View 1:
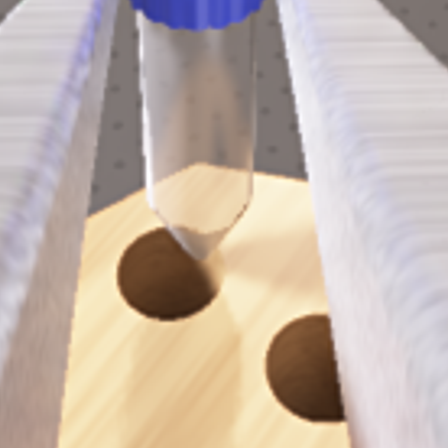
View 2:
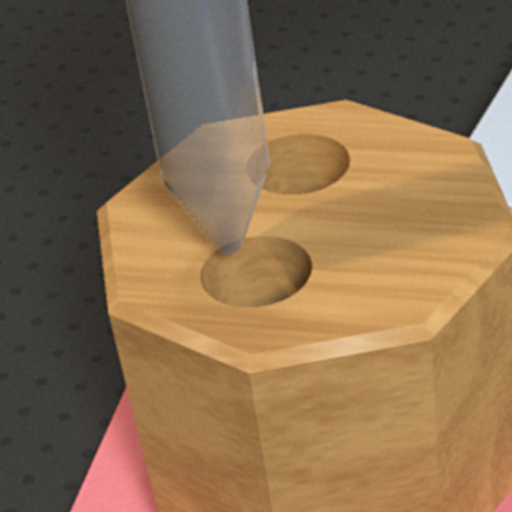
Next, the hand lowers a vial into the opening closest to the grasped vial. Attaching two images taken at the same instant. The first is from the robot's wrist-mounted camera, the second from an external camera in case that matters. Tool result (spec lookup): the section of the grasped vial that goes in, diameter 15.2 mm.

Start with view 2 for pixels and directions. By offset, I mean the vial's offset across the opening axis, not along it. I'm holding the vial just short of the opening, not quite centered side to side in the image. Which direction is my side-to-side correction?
Rightward.
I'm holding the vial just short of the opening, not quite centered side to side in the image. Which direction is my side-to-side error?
Leftward.
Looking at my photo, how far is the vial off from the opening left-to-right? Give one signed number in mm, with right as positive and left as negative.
-3.3 mm
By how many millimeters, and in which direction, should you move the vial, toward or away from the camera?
3.8 mm toward the camera
